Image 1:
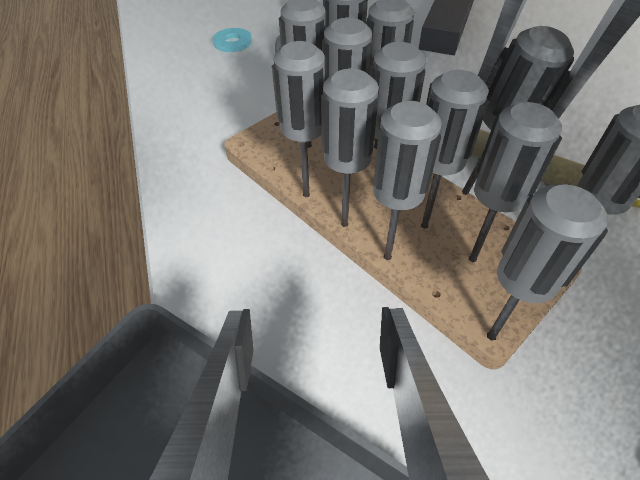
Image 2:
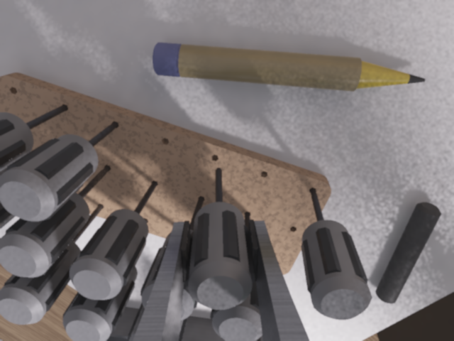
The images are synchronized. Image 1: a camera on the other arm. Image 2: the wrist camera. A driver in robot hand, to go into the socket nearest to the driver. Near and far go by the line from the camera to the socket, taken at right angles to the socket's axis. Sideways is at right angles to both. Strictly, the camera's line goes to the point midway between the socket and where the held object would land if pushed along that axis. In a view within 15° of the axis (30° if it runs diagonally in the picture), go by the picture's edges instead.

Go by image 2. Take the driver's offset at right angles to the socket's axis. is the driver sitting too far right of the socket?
yes
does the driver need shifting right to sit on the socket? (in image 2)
no
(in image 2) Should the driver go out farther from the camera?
No
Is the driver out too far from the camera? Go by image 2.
Yes
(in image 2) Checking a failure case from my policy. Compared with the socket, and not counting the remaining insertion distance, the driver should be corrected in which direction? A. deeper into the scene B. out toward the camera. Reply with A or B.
B
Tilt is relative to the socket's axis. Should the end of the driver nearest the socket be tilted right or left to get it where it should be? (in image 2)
right
